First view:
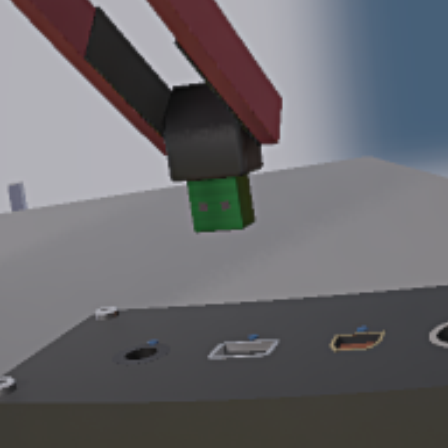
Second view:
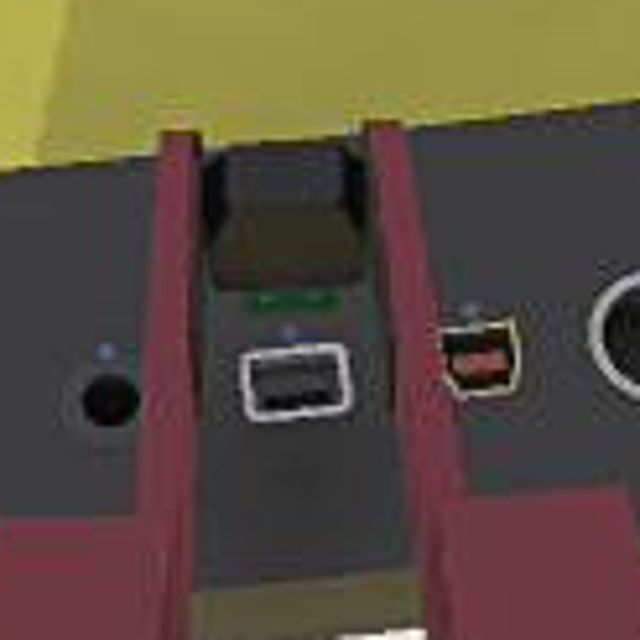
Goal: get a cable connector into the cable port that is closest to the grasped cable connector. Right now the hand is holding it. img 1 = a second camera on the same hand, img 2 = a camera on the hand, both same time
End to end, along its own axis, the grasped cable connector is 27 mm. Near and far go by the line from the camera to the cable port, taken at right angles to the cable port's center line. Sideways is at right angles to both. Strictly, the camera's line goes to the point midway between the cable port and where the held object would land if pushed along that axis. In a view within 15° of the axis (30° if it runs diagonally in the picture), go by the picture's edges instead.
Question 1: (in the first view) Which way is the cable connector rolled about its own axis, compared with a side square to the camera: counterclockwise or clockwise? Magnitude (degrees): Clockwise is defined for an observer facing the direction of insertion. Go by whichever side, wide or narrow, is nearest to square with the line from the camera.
25° clockwise
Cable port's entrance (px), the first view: (243, 349)
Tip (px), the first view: (225, 227)
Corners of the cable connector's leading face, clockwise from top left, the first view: (193, 233), (208, 226), (256, 222), (243, 229)
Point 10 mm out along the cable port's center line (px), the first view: (233, 298)
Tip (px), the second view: (289, 286)
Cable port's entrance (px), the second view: (296, 382)
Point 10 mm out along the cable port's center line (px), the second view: (294, 351)
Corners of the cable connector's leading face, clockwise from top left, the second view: (240, 261), (334, 256), (338, 311), (242, 316)
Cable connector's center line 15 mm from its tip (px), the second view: (285, 226)
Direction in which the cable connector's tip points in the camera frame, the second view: [0.03, 0.61, 0.79]
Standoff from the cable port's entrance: 22.9 mm
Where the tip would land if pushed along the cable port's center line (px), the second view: (292, 362)
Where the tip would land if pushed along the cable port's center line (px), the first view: (247, 344)
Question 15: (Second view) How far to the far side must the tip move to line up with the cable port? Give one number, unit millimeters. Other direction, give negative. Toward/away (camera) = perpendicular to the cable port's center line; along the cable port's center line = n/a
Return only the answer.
-2.5
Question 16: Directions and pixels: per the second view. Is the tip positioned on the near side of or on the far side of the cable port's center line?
Far side
